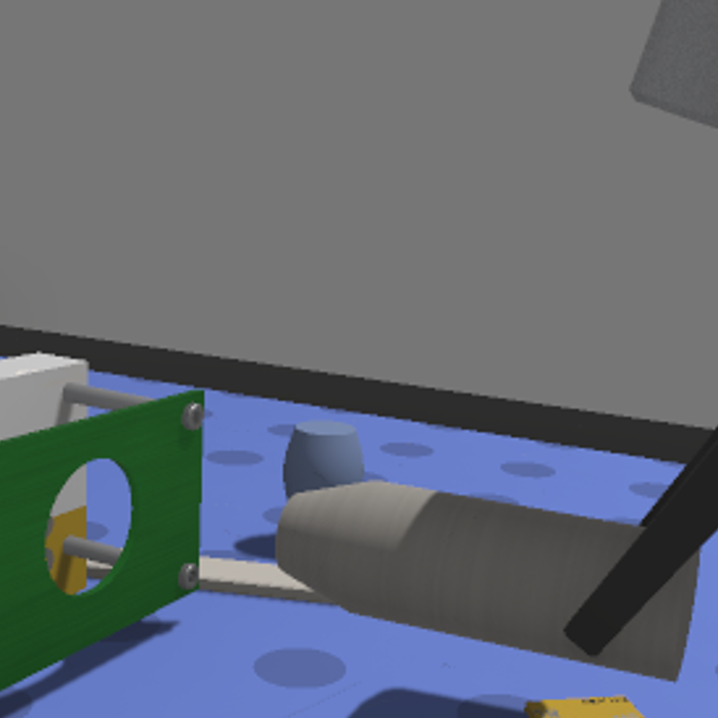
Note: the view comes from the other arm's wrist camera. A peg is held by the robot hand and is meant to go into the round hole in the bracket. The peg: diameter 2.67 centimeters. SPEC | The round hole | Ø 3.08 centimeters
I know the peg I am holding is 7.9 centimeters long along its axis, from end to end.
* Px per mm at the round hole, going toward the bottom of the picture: 4.6
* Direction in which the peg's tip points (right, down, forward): [-0.94, -0.15, 0.32]
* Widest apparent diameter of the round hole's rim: 142 px
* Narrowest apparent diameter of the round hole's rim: 88 px
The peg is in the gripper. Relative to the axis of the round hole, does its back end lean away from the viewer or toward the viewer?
Away
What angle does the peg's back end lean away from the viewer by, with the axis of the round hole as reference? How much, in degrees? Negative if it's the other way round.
5
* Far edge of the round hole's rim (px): [135, 536]
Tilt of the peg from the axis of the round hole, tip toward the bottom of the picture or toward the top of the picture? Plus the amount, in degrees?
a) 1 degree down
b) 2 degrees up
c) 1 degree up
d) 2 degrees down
d
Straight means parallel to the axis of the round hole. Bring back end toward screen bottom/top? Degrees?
Toward screen bottom, 2°
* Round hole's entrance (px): [94, 527]
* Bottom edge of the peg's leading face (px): [284, 572]
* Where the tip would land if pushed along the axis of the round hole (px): [100, 487]
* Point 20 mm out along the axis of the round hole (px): [169, 546]
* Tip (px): [292, 532]
